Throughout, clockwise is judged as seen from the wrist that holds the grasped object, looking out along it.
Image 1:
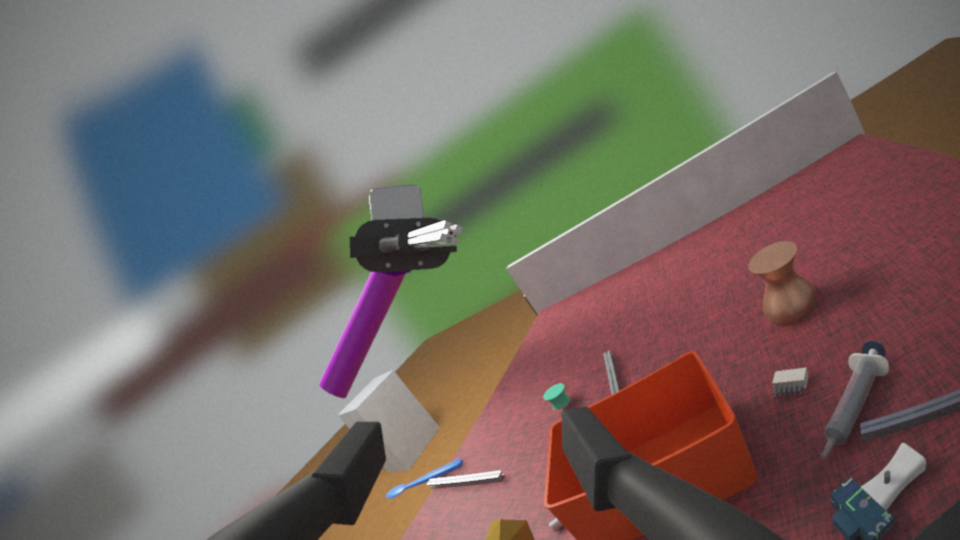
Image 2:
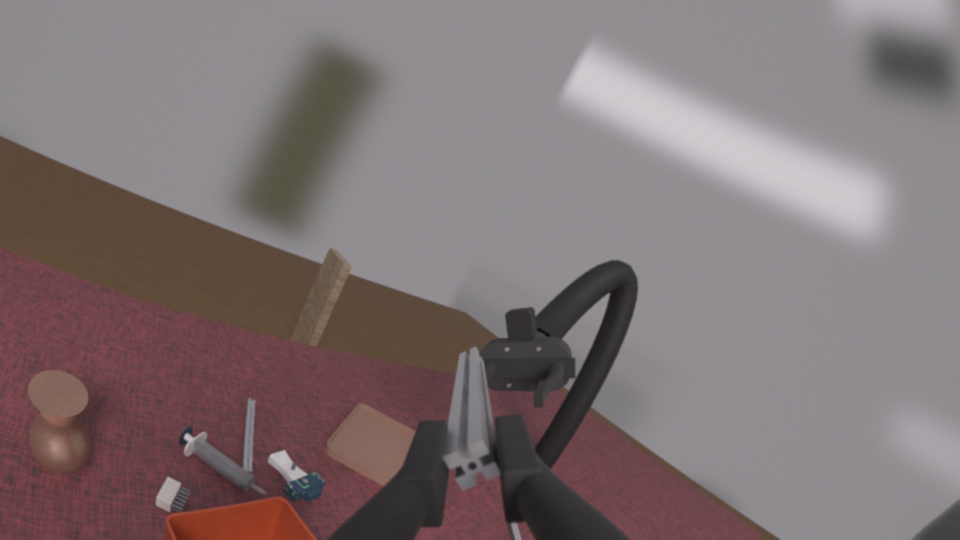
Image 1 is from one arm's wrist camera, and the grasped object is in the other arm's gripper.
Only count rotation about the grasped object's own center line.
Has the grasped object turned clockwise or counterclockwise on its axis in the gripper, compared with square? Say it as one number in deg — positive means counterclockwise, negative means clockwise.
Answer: 22
